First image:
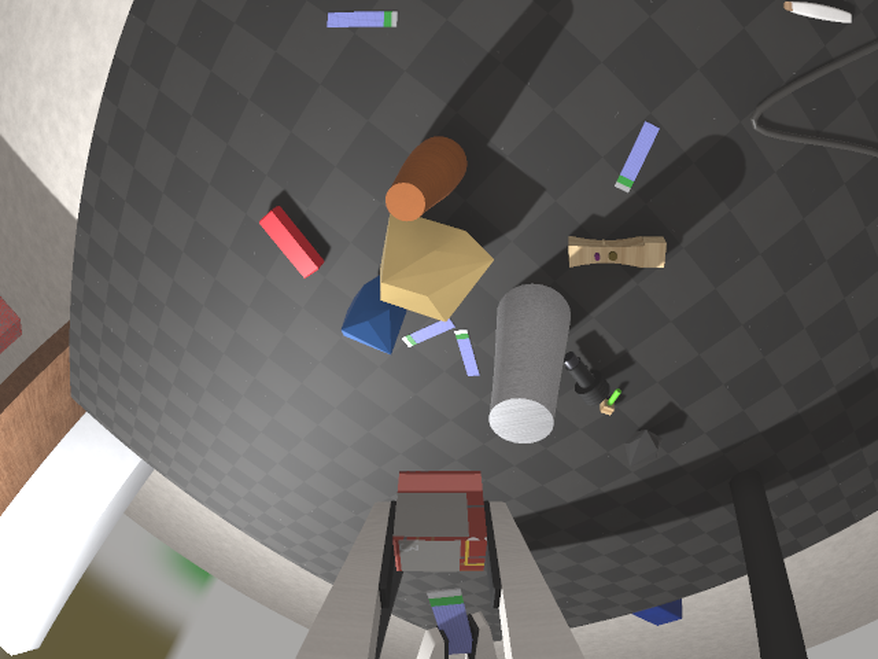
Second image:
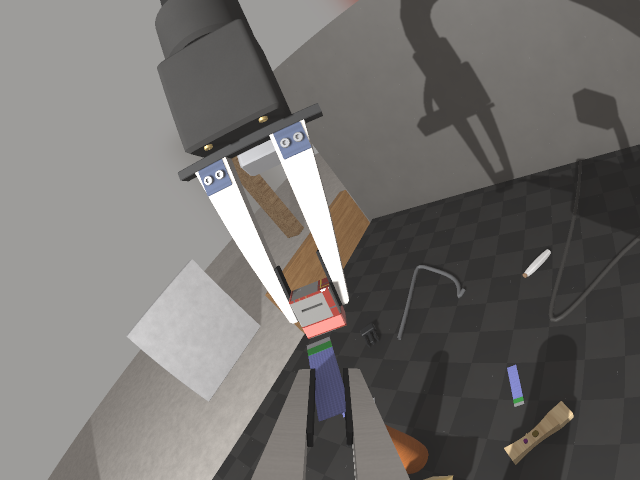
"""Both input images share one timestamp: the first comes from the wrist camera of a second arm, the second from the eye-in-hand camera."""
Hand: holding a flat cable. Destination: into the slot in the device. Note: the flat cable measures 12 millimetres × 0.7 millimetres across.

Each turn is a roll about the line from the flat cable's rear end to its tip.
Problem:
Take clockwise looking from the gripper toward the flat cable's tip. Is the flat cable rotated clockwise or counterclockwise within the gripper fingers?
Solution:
counterclockwise

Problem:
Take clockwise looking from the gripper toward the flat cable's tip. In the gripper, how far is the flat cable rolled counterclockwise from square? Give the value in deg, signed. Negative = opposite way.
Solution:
21

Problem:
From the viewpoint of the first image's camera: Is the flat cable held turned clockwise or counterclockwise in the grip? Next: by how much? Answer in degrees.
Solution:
clockwise, 21°
